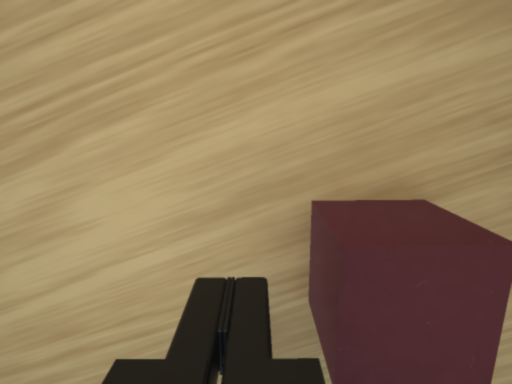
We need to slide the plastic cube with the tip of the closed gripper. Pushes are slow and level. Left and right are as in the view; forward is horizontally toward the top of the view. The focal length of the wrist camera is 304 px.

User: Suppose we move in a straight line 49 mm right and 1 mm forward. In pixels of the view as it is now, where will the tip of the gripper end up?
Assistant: (362, 291)

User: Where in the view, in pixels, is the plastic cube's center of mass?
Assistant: (386, 280)

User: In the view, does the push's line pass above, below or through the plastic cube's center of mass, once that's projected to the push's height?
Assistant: Through it

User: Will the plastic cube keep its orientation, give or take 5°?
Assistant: Yes.

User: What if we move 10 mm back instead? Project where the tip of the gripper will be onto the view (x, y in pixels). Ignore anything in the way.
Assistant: (232, 317)

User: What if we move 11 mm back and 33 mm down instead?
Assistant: (237, 276)

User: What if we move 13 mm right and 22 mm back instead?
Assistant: (265, 344)
